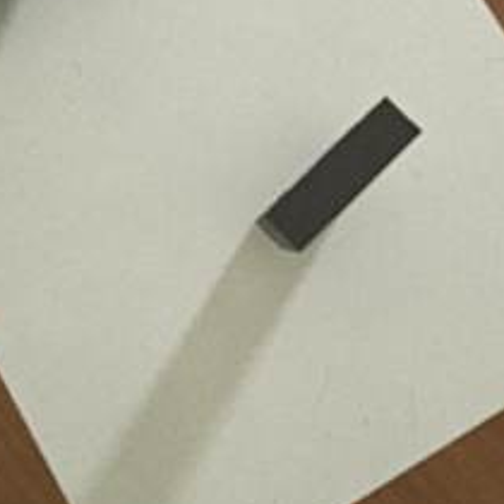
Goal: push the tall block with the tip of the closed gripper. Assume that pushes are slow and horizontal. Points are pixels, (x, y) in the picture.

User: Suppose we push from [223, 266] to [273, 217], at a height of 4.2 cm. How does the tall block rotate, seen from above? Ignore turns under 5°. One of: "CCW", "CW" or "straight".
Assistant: straight
